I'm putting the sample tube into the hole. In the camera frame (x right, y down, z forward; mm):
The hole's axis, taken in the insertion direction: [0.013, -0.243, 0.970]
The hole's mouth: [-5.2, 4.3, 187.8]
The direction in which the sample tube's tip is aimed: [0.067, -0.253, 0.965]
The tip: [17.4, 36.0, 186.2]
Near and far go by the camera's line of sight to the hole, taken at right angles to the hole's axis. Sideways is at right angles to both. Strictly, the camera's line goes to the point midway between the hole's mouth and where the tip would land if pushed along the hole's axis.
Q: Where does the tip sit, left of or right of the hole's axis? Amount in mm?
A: 21 mm right

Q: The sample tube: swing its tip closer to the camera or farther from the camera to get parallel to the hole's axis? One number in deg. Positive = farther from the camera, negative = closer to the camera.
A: 0

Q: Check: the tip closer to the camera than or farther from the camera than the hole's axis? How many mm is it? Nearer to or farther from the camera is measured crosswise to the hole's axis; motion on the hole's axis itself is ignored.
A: 32 mm farther

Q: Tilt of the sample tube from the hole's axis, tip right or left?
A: right
